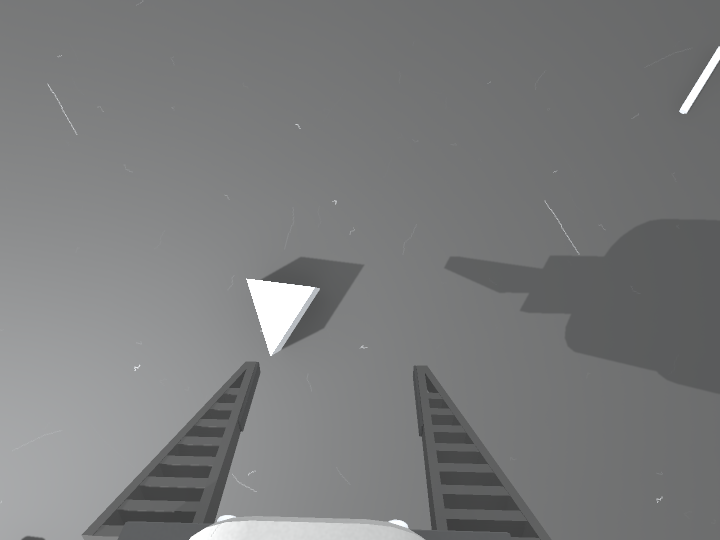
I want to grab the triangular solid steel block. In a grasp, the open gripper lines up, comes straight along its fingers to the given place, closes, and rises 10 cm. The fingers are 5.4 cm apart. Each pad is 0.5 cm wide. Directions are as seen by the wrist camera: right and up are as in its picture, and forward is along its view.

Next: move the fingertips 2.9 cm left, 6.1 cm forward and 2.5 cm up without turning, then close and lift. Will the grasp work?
No.

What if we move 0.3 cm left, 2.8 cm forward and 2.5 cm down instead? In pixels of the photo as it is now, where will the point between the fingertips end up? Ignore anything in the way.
(333, 413)

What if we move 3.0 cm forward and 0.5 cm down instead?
(340, 364)

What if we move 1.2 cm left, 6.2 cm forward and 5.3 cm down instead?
(317, 448)

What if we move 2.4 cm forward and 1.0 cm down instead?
(339, 380)

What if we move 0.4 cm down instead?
(336, 379)

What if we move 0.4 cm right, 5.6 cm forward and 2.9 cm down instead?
(350, 403)
